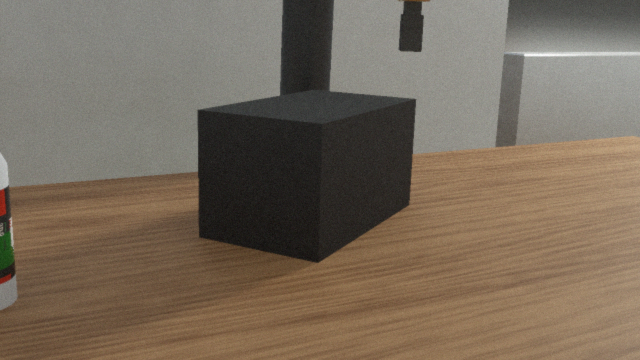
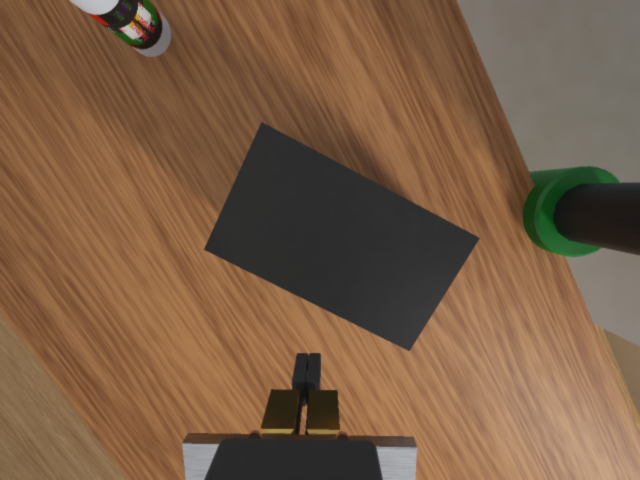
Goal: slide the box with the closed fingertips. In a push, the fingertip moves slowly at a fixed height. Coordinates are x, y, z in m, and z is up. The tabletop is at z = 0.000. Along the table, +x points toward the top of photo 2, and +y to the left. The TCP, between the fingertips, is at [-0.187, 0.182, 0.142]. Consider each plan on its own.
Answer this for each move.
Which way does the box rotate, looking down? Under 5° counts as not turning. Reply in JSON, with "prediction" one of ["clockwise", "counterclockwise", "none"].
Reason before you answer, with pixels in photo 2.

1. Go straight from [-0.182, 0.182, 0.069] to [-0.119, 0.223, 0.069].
Center of mass: [337, 234]
Path: [313, 310] to [264, 238]
Looking along the push, its line passes 0.053 m left of the center of mass.
Pushing on the left turns it clockwise.
Answer: {"prediction": "clockwise"}

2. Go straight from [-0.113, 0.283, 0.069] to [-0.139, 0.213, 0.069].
Center of mass: [337, 234]
Path: [193, 231] to [277, 261]
Looking along the push, its line passes 0.038 m right of the center of mass.
Pushing on the right turns it counterclockwise.
Answer: {"prediction": "counterclockwise"}

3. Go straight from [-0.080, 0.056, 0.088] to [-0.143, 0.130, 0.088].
Center of mass: [337, 234]
Path: [481, 192] to [378, 273]
Looking along the push, its line passes 0.039 m left of the center of mass.
Pushing on the left turns it clockwise.
Answer: {"prediction": "clockwise"}
